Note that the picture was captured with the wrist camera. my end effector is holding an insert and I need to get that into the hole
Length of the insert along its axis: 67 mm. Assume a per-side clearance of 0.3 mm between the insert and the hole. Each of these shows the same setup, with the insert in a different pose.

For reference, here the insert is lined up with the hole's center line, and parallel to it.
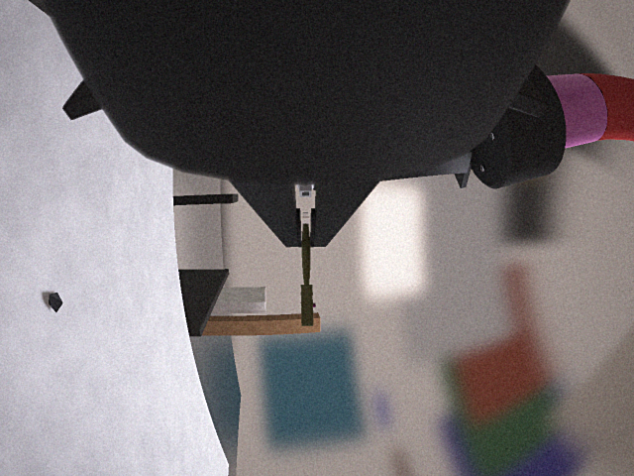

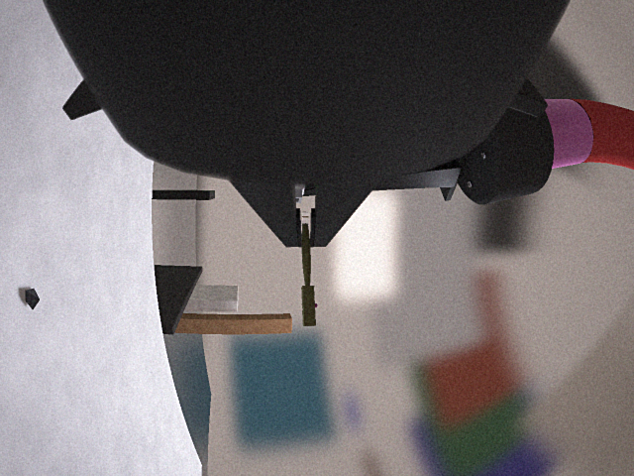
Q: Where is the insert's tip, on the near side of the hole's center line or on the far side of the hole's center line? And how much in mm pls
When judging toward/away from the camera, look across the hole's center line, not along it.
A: Near side, 2.6 mm
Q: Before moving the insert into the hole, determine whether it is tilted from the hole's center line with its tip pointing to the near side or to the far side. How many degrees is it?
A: Near side, 3 deg
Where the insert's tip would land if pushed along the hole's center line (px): (304, 198)
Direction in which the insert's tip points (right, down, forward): [-0.05, -0.94, 0.34]

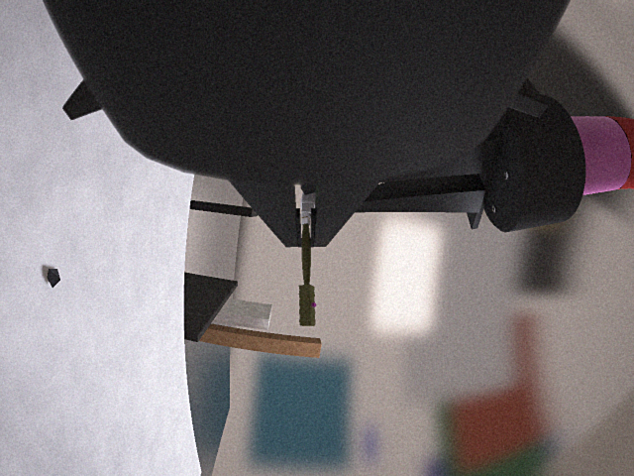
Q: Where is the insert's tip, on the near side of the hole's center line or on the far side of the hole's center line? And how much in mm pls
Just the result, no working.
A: Near side, 3.4 mm
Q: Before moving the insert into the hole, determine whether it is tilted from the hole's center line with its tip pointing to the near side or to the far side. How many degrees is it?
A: Near side, 4 deg
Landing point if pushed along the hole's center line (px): (306, 211)
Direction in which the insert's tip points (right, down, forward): [-0.03, -0.92, 0.39]

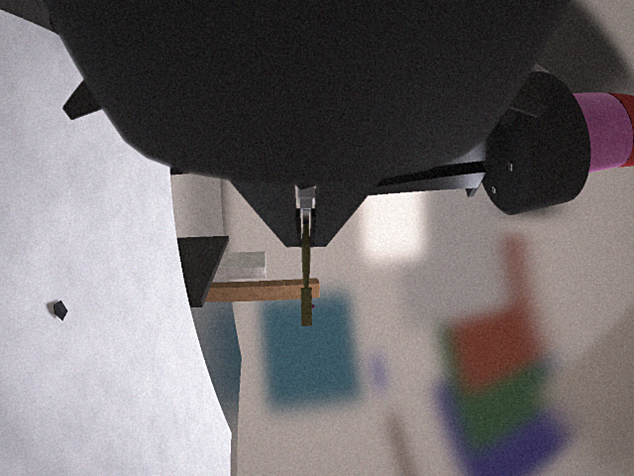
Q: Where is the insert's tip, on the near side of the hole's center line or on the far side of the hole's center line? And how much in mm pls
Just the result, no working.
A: Near side, 3.9 mm
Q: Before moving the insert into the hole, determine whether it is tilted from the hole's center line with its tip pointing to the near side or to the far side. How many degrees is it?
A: Near side, 11 deg
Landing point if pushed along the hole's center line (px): (305, 208)
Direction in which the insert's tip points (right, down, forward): [-0.01, -1.00, 0.07]

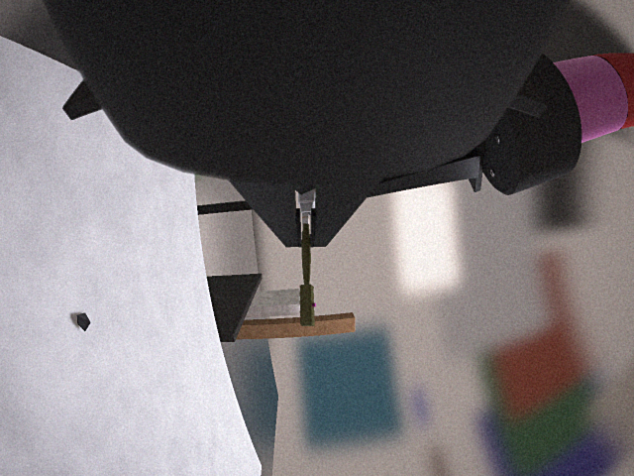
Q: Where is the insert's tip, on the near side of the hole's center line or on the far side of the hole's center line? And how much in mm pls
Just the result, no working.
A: Near side, 4.7 mm
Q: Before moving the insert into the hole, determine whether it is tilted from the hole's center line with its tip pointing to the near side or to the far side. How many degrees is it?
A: 0 deg
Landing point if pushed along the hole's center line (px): (305, 210)
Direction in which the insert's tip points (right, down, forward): [-0.03, -0.92, 0.39]

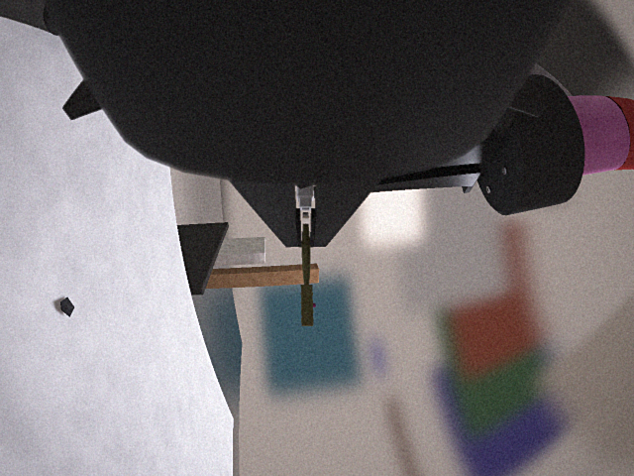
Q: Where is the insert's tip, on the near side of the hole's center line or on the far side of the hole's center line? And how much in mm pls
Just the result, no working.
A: Near side, 3.0 mm
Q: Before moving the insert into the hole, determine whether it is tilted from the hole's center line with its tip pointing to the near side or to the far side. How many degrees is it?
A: Far side, 12 deg
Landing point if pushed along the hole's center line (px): (305, 207)
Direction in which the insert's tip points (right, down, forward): [-0.03, -0.92, 0.39]

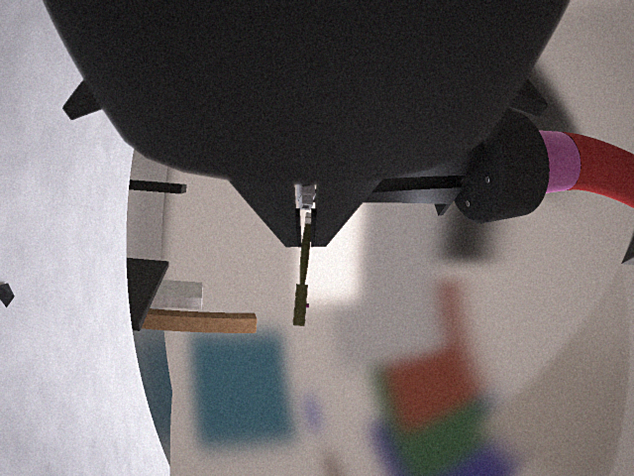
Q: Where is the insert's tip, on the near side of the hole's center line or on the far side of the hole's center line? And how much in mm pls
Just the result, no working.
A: Near side, 1.8 mm
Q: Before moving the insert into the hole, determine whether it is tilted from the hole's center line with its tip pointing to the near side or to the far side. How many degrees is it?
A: 0 deg
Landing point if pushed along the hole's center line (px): (308, 205)
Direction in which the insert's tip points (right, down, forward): [0.07, -0.92, 0.40]

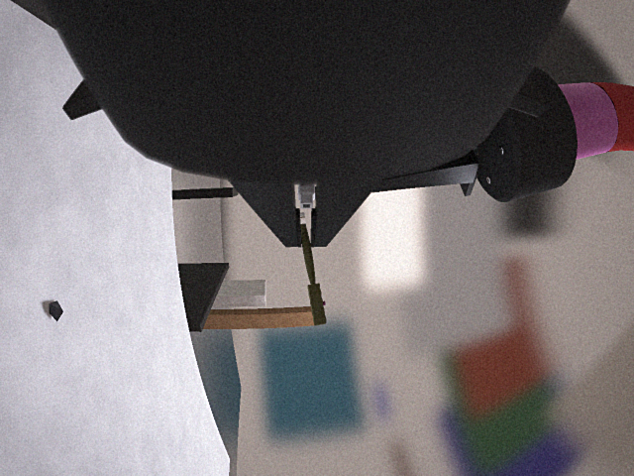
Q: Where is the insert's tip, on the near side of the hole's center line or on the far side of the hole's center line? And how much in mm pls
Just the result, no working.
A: Far side, 0.7 mm
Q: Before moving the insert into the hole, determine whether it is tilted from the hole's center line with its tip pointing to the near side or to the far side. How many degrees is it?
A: Far side, 2 deg
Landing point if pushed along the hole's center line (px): (301, 206)
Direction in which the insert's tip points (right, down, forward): [-0.17, -0.91, 0.38]
